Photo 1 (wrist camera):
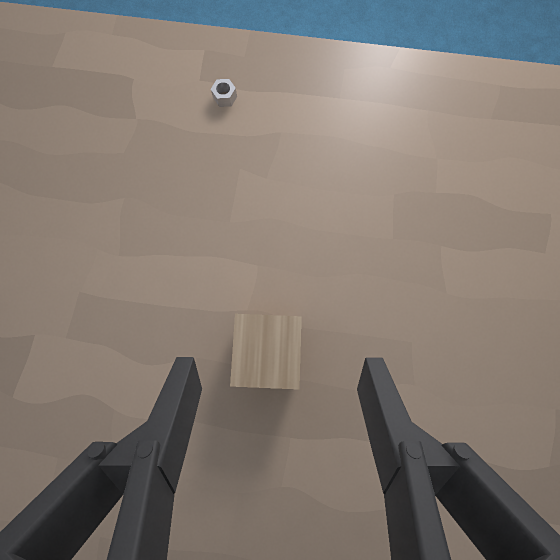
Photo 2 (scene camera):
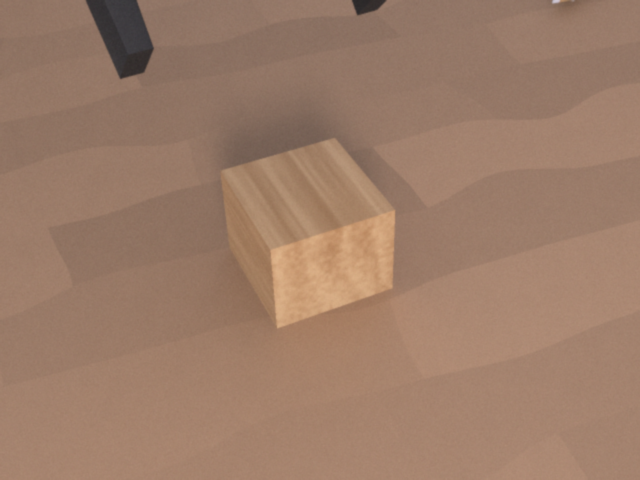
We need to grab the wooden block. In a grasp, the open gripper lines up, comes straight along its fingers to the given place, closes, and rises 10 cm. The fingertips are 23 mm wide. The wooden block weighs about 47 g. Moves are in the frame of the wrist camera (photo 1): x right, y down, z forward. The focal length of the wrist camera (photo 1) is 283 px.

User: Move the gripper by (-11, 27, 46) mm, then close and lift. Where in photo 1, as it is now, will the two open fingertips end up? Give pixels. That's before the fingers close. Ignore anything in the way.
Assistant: (202, 392) and (321, 392)

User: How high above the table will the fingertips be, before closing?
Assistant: 48 mm

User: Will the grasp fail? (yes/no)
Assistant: yes

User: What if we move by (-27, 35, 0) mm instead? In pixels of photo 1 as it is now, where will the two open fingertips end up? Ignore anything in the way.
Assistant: (137, 452) and (300, 452)

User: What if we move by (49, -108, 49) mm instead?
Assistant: (299, 174) and (416, 174)

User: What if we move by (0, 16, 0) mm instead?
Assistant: (198, 409) and (360, 409)

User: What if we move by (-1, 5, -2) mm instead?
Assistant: (194, 386) and (359, 386)
